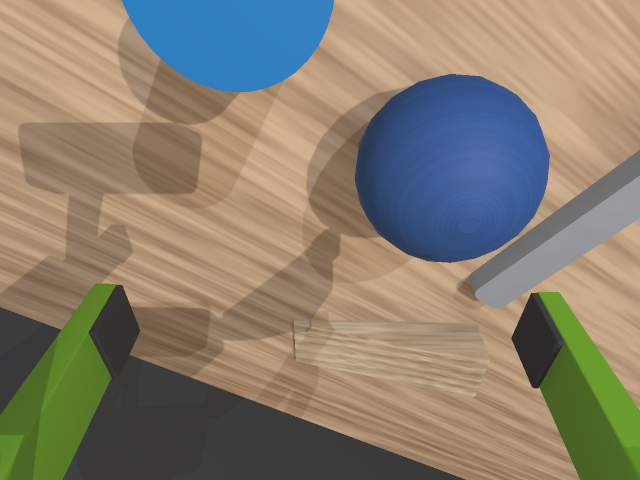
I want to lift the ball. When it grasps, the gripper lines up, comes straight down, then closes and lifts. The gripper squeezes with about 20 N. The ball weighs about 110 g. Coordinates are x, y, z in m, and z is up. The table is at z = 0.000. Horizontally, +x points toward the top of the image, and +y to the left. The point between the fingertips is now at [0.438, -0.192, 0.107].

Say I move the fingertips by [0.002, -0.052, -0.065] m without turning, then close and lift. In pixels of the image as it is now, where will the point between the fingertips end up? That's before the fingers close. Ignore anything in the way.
[462, 185]

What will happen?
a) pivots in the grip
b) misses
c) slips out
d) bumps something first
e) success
e

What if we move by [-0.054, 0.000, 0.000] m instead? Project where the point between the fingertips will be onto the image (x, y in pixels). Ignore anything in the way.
[323, 417]

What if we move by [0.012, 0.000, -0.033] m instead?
[326, 205]
